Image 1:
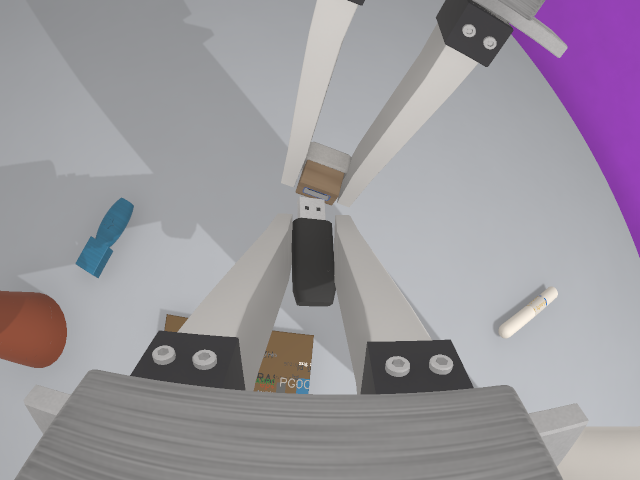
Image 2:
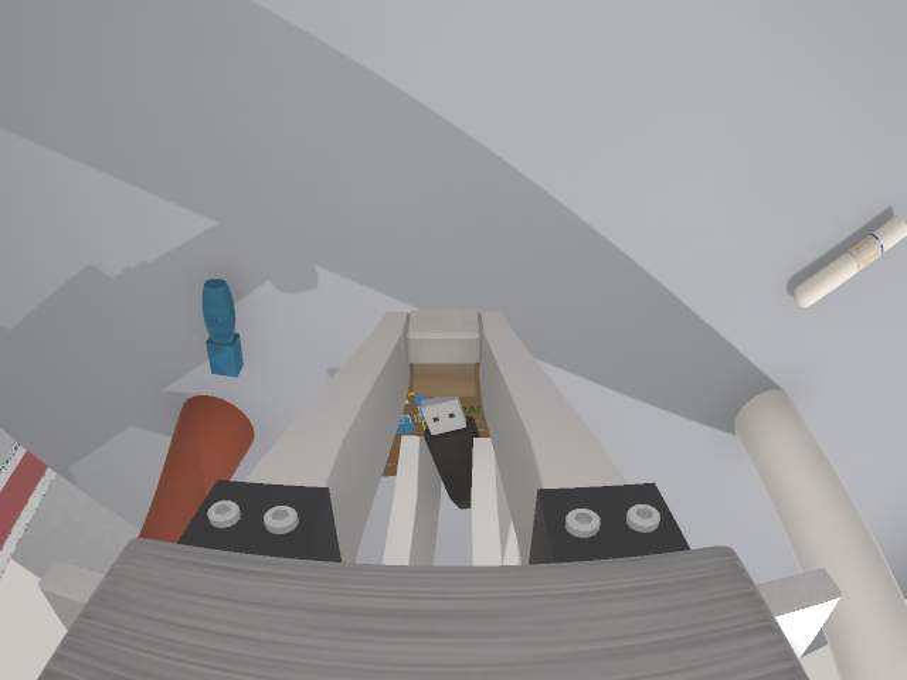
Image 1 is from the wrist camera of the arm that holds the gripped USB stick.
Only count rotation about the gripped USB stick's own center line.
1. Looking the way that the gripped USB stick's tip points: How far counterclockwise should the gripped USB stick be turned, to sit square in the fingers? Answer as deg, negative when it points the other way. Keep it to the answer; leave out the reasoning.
+17.9
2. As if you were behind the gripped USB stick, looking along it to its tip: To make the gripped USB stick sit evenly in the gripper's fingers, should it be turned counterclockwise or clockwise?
counterclockwise
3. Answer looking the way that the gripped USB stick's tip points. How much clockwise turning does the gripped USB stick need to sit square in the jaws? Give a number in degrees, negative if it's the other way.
-17.9
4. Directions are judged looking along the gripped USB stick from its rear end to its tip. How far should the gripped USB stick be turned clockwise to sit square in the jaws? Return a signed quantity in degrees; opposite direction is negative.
-17.9
